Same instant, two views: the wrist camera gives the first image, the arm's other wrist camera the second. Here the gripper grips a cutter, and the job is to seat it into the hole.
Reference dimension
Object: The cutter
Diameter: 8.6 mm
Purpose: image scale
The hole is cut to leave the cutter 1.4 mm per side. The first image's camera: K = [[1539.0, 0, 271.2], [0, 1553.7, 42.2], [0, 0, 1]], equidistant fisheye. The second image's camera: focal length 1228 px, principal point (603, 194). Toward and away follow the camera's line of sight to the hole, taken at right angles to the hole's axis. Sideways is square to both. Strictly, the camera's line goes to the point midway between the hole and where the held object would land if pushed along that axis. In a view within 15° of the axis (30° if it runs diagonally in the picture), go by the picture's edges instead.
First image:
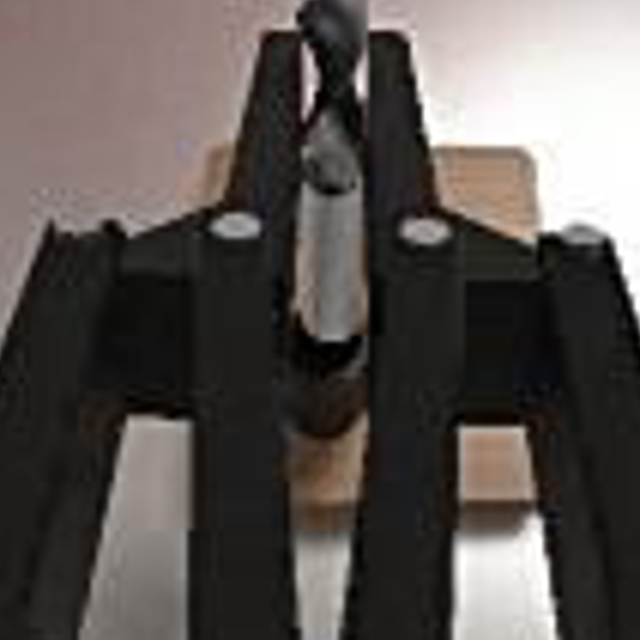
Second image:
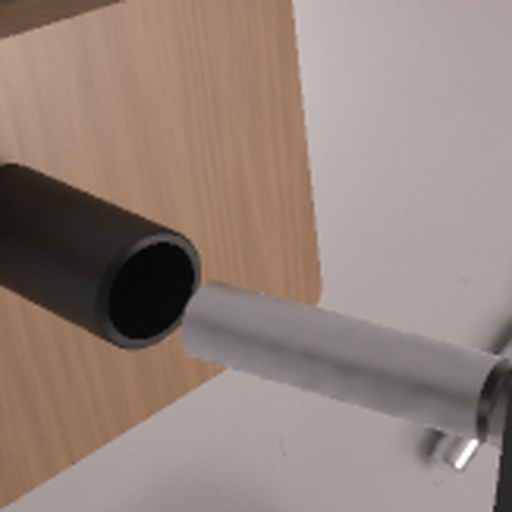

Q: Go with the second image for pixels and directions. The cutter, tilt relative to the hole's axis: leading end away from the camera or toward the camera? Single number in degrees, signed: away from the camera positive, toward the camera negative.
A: -7
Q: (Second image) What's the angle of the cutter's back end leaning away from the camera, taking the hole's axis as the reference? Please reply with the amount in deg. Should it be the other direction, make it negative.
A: 7
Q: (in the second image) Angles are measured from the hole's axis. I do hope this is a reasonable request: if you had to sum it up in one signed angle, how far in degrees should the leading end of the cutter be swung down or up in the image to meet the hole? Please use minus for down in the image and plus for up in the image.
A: +8°
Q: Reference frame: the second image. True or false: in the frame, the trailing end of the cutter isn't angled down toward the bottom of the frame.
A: True
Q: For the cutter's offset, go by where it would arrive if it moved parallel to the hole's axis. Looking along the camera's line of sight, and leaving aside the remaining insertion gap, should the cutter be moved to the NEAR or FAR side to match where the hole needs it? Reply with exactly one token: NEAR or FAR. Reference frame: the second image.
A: NEAR
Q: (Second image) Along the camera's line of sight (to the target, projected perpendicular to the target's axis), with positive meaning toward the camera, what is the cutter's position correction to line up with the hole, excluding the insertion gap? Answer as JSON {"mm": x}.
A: {"mm": 1}
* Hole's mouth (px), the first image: (324, 341)
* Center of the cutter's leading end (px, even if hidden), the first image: (332, 320)
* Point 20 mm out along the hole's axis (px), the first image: (325, 290)
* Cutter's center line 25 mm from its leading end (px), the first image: (332, 221)
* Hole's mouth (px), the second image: (152, 291)
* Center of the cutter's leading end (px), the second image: (201, 317)
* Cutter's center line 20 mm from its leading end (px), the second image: (357, 361)
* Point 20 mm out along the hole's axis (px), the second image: (278, 351)
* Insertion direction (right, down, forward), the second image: [-0.83, -0.28, 0.48]
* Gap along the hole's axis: 7 mm
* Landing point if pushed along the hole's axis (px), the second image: (157, 296)
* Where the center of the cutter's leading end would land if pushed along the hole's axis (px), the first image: (331, 338)
